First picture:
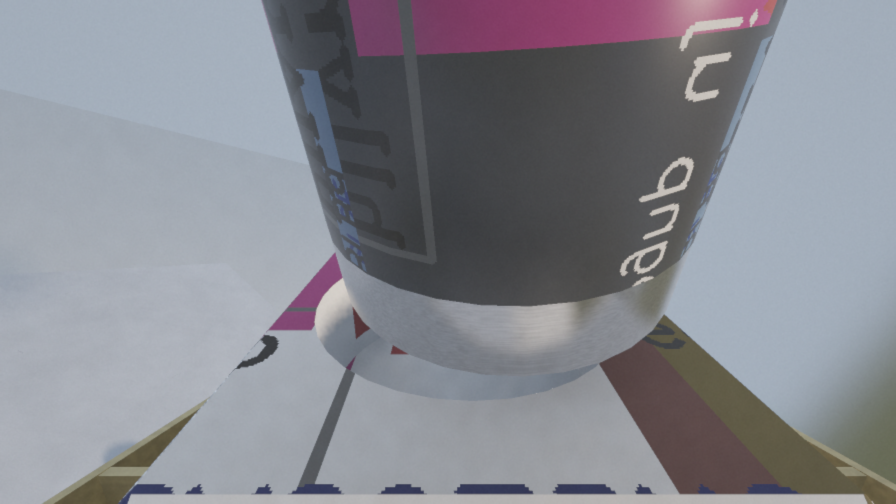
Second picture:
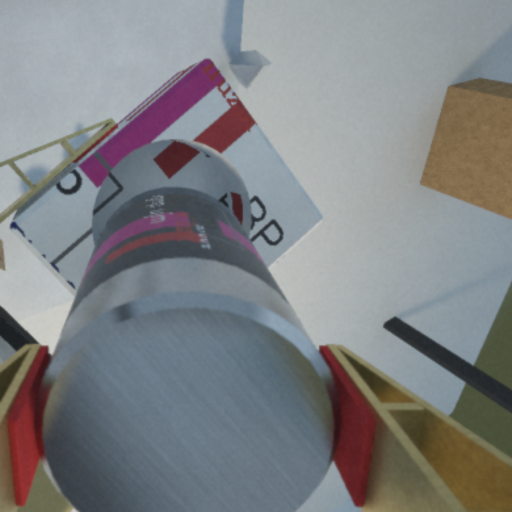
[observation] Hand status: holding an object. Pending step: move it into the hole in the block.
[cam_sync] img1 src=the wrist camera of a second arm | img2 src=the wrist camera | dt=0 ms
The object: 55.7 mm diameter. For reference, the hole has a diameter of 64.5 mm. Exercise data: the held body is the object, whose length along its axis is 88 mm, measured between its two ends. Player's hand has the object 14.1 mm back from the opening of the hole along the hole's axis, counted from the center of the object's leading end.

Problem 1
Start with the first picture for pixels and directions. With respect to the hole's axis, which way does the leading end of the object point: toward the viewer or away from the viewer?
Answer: Away

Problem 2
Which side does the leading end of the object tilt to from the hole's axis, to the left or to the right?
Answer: Right

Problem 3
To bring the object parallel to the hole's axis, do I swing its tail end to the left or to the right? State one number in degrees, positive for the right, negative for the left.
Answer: 2.3

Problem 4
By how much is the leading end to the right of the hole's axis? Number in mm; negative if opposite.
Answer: 6.9

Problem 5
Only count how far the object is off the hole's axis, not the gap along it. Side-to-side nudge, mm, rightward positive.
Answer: -6.9 mm

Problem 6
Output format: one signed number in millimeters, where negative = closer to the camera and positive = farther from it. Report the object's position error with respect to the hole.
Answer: -10.2

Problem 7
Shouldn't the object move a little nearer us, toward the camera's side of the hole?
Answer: No
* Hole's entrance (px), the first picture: [463, 296]
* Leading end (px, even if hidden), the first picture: [498, 256]
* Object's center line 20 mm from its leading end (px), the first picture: [500, 150]
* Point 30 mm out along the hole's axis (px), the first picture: [465, 162]
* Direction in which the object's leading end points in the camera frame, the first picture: [0.06, 0.83, 0.56]
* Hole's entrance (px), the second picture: [174, 222]
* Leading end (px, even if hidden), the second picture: [172, 260]
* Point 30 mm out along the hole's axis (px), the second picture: [198, 238]
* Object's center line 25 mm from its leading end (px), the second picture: [174, 289]
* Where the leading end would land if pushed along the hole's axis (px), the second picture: [163, 251]
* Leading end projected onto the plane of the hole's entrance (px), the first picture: [494, 321]

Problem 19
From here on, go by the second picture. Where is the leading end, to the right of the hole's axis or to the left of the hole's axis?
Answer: Left
